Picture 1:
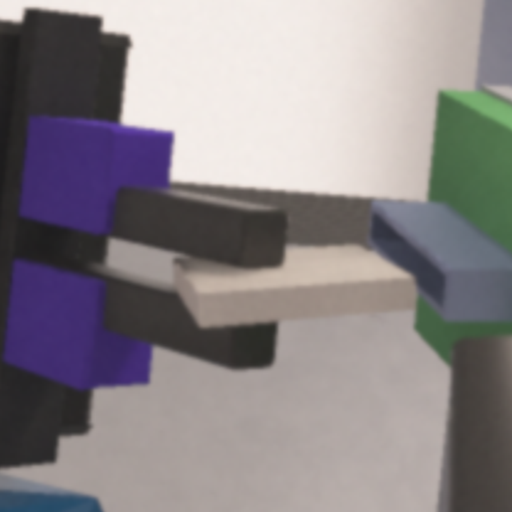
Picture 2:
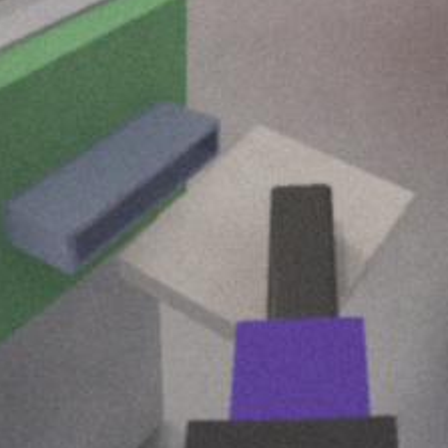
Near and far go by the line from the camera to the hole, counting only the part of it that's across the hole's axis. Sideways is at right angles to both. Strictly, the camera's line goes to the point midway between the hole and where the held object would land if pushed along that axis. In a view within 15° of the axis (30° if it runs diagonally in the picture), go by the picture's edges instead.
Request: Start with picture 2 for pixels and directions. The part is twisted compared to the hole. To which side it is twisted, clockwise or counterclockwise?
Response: Counterclockwise

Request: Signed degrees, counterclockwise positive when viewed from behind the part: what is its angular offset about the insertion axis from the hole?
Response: +8.7

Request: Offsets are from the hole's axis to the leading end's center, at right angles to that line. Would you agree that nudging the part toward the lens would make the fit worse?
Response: No

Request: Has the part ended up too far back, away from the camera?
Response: Yes

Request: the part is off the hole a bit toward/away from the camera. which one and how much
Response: away, 5 mm

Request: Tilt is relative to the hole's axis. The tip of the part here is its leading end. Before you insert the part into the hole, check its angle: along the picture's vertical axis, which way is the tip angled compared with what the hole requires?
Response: Up

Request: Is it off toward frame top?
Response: Yes

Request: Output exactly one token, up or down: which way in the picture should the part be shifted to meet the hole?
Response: down

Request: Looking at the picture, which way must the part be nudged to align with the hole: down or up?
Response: Down
